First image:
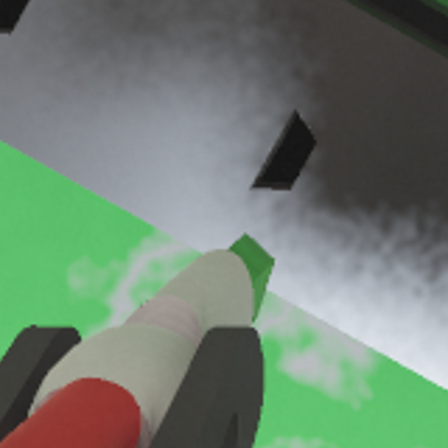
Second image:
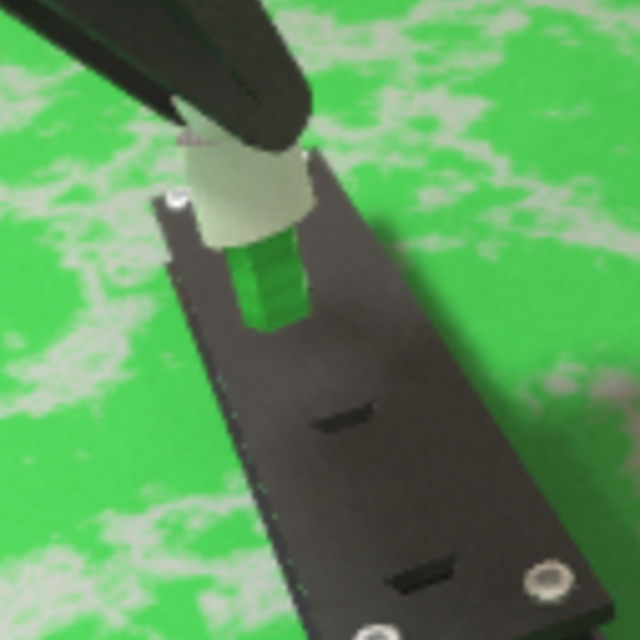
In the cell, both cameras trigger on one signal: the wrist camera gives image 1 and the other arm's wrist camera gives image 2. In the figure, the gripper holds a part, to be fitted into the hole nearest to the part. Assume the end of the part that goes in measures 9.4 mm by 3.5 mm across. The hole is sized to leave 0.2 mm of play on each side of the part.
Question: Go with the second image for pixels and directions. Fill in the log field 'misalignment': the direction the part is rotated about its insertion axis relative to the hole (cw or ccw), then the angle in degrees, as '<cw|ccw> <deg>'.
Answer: ccw 12
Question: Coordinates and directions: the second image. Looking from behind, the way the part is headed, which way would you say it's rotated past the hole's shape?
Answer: Counterclockwise.
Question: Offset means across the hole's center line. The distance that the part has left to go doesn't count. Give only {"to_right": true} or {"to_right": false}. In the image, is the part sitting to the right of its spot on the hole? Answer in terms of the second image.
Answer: {"to_right": false}
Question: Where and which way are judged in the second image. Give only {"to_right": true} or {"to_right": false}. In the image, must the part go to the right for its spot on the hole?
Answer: {"to_right": true}
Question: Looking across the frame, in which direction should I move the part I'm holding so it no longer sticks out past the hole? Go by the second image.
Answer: To the right.
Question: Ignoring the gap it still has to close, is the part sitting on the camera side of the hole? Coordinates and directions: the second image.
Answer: Yes
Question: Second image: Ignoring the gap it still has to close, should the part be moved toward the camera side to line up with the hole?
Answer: No
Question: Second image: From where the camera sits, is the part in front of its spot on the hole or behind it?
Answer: in front
